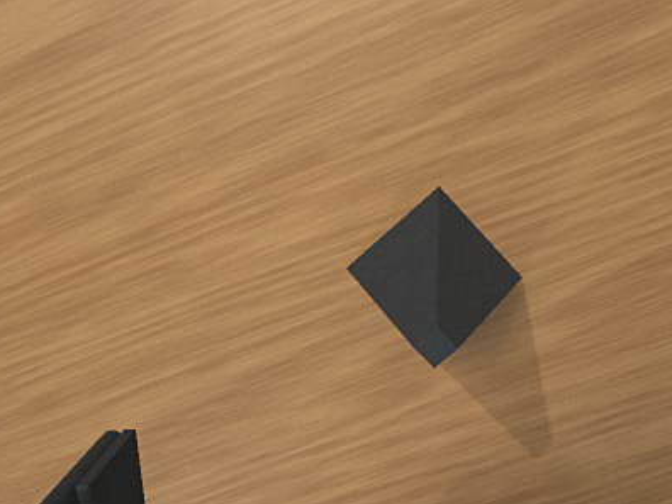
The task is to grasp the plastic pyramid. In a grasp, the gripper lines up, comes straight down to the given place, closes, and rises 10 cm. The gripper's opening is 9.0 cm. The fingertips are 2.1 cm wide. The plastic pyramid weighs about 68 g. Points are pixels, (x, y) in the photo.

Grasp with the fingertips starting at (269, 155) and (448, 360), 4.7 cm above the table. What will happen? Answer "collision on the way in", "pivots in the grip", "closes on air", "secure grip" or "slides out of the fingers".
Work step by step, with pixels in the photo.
Way in: clear.
The fingers overlap it by 2.4 cm from their tips.
Width at the pads: 2.2 cm
Once gripped, the pads press on it about 15° from head-on.
Weight: about 68 g
Center of mass: (434, 290), 0.4 cm horizontally from the middle of where it's gripped
The pads can hold that.
Answer: secure grip
